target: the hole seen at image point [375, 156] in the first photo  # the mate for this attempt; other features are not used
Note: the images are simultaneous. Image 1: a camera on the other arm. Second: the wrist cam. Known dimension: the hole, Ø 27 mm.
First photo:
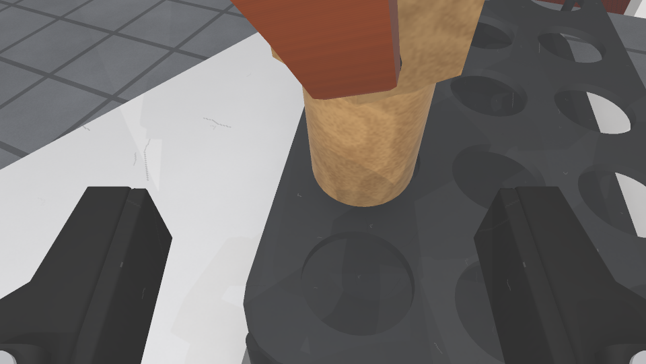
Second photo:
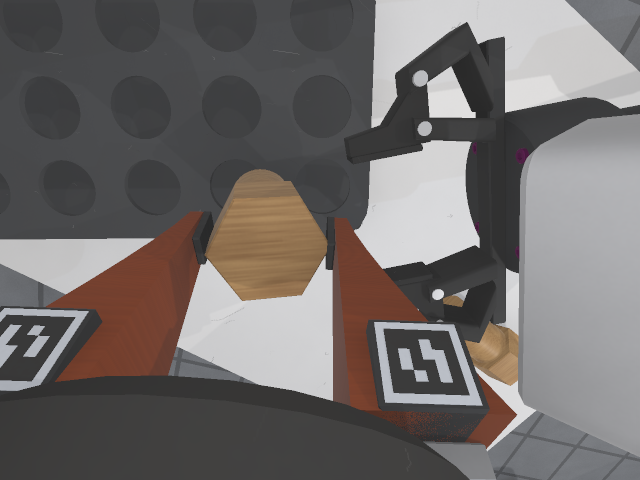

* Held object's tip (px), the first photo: [362, 161]
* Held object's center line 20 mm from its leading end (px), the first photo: [365, 111]
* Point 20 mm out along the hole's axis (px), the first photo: [386, 103]
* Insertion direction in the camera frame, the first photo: [-0.05, 0.65, 0.76]
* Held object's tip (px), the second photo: [261, 198]
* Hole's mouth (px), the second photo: [237, 187]
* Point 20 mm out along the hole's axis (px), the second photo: [227, 194]
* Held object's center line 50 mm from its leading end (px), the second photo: [267, 233]
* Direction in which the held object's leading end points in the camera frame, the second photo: [-0.19, -0.34, 0.92]
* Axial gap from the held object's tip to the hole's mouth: 10.2 mm
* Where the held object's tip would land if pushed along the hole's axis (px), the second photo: [264, 194]
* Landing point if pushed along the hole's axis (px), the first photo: [358, 186]
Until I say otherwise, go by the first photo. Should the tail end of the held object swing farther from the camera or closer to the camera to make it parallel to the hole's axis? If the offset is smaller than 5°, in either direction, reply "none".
Farther
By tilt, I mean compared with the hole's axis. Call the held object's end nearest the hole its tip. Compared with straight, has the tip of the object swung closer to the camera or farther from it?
farther
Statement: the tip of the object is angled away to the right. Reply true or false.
true
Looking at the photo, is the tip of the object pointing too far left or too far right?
It's pointing too far right.
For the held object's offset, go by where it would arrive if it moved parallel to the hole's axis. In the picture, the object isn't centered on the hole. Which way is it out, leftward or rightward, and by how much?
Leftward, 3.2 mm
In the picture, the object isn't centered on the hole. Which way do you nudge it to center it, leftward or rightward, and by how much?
Rightward, 3.2 mm
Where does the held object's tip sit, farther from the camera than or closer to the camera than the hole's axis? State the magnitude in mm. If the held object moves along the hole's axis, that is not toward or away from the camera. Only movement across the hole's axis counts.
Closer, 12.9 mm
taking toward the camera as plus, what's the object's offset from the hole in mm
+12.9 mm
